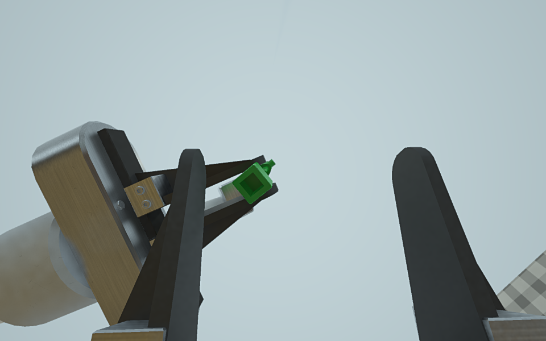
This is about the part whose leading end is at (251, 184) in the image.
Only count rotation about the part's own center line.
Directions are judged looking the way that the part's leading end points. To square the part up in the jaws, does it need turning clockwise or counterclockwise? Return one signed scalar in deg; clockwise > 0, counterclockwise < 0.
-16
